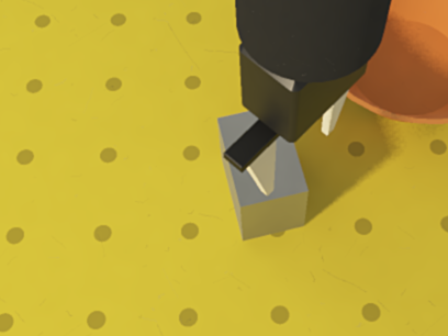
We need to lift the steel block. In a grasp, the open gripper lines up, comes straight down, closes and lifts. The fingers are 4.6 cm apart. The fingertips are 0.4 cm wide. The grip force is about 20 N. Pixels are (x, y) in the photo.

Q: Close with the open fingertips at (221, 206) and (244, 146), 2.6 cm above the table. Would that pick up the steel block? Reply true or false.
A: false
